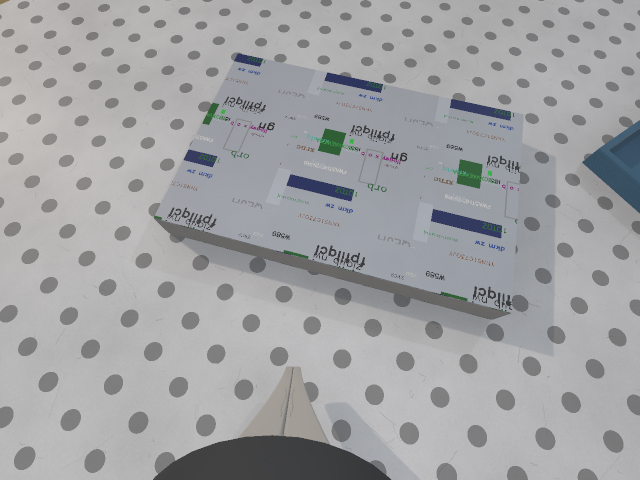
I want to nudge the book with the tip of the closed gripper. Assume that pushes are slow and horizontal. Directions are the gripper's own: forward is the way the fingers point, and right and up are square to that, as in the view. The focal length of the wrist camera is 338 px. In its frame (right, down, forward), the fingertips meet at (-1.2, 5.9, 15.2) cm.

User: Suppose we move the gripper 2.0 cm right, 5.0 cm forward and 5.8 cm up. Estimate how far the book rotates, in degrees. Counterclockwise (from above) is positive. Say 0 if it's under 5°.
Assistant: 0

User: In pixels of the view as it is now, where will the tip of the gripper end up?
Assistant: (335, 218)

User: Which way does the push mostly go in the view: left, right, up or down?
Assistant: up

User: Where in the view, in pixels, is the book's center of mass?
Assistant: (350, 172)
